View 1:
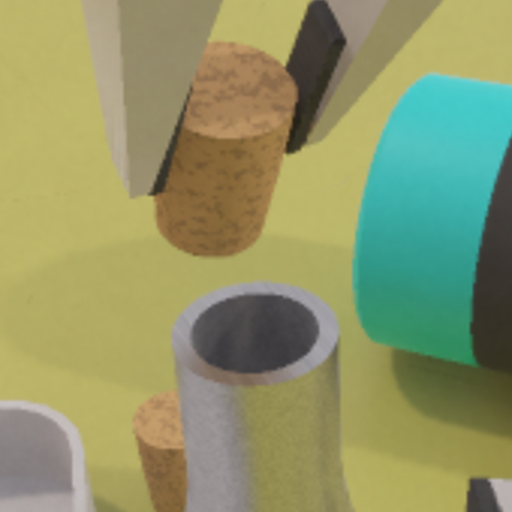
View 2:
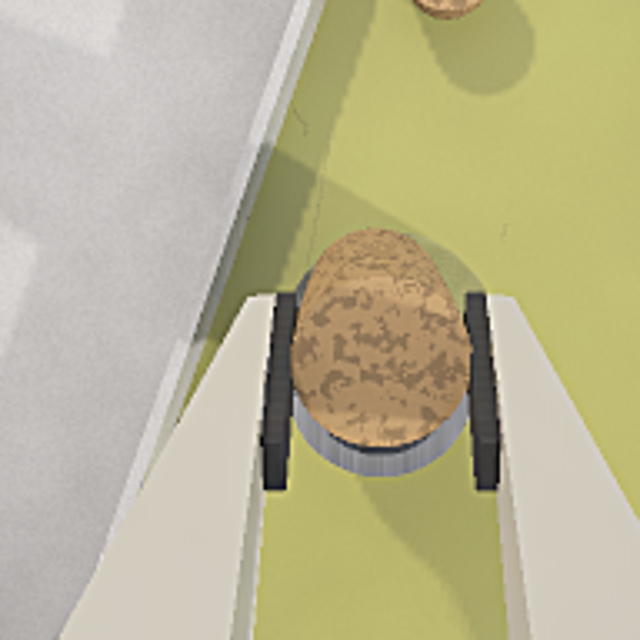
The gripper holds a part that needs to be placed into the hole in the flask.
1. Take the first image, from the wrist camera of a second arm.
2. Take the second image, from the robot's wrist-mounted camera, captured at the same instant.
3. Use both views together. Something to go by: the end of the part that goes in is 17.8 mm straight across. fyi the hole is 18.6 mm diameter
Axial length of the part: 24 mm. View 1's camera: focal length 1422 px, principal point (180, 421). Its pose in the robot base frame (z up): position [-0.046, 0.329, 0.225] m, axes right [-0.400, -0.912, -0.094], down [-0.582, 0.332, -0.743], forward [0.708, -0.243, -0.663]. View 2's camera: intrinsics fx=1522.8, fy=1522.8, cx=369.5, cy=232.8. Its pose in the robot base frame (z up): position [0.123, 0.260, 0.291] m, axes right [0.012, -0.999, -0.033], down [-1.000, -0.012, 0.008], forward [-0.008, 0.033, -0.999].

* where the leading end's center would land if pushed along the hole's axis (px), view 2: (377, 287)
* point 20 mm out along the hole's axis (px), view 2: (375, 401)
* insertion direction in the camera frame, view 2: [0.03, -0.01, 1.00]
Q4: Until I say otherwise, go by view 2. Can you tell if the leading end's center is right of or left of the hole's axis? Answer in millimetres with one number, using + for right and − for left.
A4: -0.3
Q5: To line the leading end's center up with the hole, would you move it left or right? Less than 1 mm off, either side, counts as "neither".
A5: neither
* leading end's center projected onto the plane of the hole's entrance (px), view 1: (216, 289)
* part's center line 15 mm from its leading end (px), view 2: (378, 333)
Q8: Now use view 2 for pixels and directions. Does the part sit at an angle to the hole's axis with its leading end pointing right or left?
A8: left
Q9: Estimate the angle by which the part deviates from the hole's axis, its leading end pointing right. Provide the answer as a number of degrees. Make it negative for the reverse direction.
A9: -3
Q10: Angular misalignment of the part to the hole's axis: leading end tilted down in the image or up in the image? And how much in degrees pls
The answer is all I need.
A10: 15 degrees up
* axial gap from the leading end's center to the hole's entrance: 12.9 mm
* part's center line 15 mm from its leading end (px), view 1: (218, 140)
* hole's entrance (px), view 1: (254, 331)
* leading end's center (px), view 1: (209, 217)
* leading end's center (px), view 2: (374, 292)
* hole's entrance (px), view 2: (380, 382)
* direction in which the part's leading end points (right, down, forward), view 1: [-0.07, 0.58, 0.81]
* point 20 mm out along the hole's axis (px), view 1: (245, 215)
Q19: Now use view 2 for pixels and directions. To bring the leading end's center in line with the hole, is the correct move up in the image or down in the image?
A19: down
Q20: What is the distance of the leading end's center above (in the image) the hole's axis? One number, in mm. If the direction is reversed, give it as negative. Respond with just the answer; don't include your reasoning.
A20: 12.2
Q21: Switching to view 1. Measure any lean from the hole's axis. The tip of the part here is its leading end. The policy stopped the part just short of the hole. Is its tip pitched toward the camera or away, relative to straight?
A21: Its tip is pitched away from the camera.
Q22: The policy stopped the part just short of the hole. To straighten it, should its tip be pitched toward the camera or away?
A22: Its tip should be pitched toward the camera.
